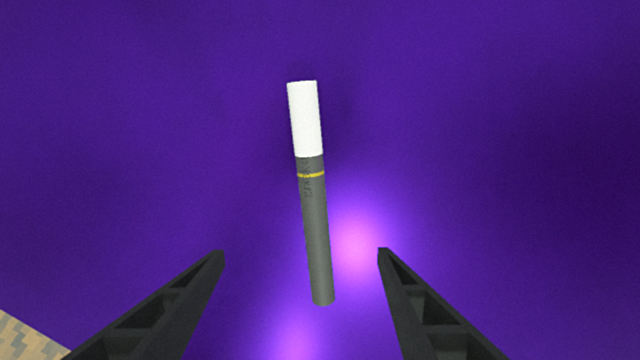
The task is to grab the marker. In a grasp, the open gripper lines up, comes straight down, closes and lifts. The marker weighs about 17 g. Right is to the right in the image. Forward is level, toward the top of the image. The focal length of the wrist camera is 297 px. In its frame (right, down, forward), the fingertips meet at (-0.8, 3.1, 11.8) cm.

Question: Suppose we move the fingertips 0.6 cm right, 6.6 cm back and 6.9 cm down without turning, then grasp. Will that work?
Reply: Yes.

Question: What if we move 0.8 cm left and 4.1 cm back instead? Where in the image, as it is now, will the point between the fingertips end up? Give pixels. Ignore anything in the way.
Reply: (284, 340)

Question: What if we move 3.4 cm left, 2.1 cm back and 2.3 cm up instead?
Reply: (197, 345)
